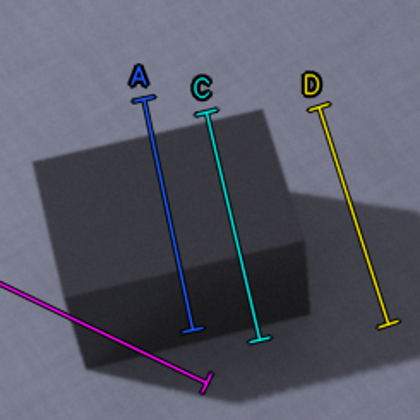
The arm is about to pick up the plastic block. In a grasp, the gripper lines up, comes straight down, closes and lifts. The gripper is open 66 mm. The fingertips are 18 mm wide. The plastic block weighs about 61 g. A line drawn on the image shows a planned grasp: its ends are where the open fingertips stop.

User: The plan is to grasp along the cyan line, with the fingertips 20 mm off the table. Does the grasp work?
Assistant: Yes
